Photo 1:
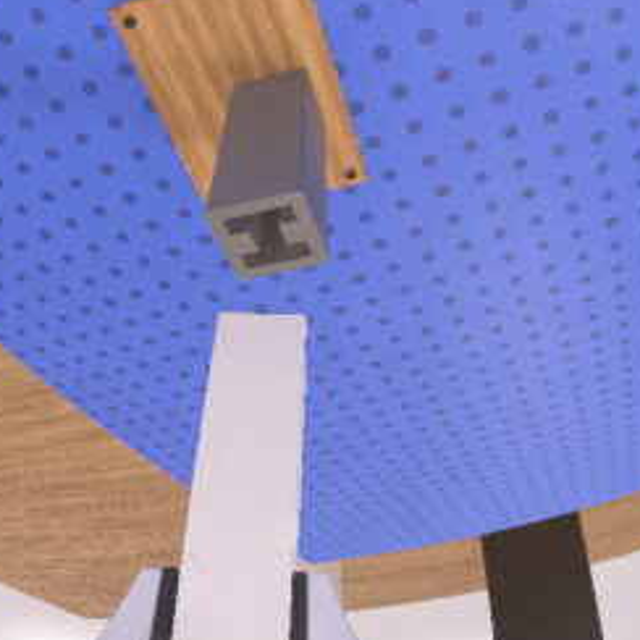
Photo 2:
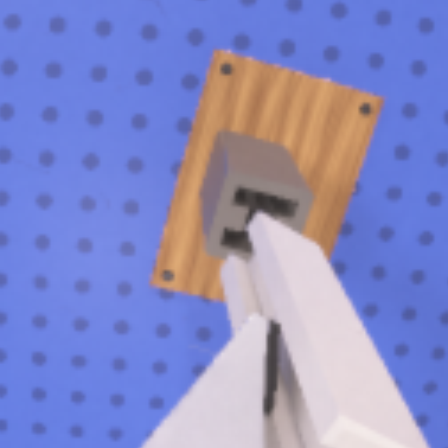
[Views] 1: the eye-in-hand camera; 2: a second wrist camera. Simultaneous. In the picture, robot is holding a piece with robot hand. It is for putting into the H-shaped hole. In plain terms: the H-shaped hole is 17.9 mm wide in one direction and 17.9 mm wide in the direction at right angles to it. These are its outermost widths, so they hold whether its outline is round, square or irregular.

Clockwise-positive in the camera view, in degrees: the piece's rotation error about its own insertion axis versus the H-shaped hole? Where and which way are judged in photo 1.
16°
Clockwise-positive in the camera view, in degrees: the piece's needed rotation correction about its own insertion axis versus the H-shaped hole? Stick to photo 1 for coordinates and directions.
-16°
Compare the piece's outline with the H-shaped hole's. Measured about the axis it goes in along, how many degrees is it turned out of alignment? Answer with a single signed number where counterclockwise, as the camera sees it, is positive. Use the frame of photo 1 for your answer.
-16 degrees
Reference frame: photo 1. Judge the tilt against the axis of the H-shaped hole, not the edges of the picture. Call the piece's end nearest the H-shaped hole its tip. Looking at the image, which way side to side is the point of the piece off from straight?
Right
